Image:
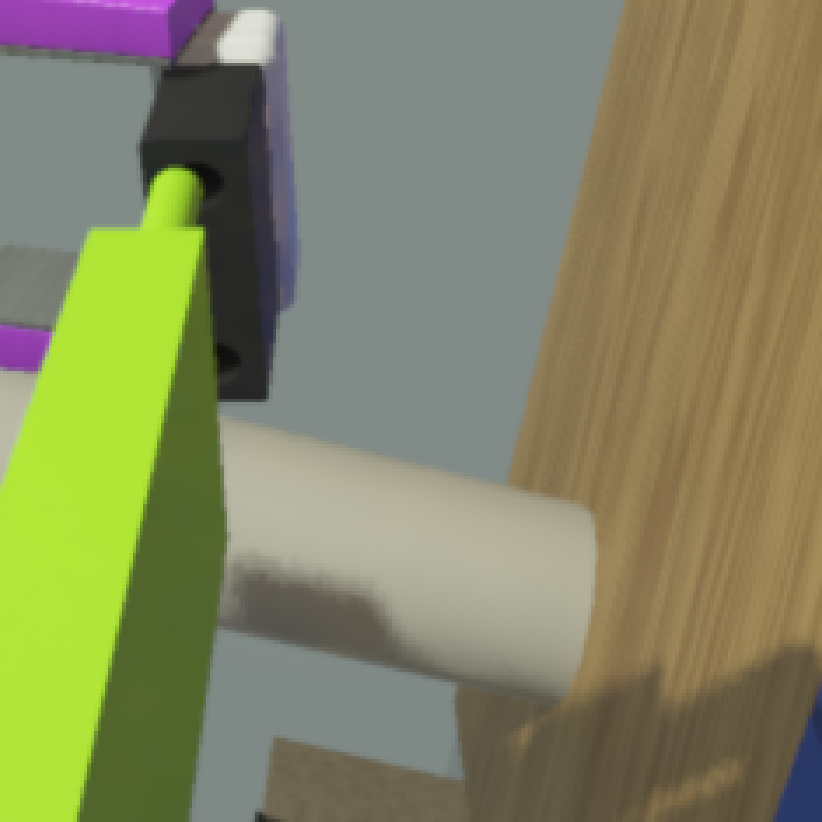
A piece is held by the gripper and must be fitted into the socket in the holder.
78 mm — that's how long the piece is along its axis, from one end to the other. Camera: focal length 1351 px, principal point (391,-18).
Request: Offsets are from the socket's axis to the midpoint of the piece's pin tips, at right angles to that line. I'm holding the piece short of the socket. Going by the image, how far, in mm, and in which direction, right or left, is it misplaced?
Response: 2 mm, left

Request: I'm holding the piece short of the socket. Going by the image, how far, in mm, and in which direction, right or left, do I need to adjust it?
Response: 2 mm, right

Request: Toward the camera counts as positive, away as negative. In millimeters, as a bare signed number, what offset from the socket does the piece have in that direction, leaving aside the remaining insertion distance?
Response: 4

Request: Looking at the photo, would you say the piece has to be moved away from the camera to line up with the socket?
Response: Yes
